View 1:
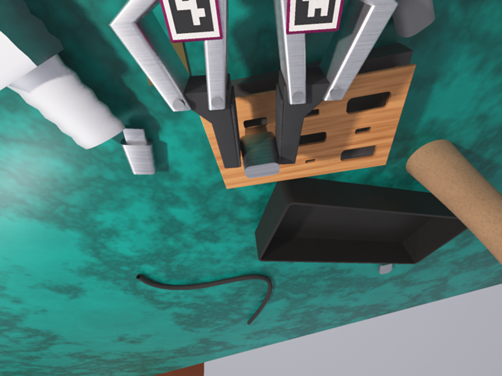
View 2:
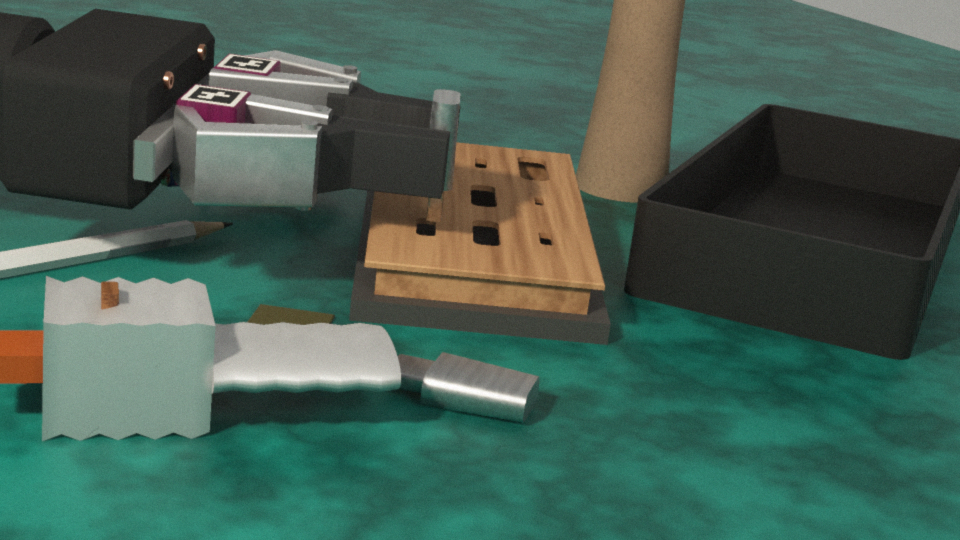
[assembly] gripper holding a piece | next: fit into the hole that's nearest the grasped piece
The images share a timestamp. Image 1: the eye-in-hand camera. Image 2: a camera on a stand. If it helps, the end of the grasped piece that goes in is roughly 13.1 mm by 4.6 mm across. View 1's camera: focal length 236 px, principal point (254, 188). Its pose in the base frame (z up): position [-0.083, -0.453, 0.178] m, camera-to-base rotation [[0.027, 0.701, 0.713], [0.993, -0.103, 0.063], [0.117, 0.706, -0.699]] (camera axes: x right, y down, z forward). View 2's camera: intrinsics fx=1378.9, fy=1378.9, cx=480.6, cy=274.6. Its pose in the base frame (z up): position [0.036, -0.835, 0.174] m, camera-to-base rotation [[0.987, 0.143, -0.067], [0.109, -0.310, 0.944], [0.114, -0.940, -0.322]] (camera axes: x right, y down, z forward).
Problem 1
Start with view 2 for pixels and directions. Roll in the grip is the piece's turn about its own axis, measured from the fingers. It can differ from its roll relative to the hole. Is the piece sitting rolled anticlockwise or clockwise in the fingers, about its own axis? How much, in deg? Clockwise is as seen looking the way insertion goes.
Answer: 5 deg anticlockwise
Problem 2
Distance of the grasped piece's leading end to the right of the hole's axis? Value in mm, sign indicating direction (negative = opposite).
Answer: 2.0
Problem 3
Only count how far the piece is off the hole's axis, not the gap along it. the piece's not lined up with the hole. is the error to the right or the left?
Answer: to the right
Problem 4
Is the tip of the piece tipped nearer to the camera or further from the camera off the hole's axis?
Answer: nearer
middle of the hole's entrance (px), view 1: (255, 123)
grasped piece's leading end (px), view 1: (255, 130)
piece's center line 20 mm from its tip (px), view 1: (258, 150)
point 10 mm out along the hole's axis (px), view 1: (256, 132)
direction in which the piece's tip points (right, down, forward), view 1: [-0.08, -0.71, 0.70]
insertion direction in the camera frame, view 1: [-0.04, -0.72, 0.69]
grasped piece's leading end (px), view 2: (434, 214)
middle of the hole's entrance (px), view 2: (426, 226)
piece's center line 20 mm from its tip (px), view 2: (441, 151)
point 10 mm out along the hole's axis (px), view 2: (429, 195)
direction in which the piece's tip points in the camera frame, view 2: [-0.11, 0.93, 0.36]
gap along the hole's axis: 4.2 mm
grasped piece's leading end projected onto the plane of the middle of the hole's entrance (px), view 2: (432, 227)
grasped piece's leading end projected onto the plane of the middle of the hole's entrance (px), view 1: (255, 126)
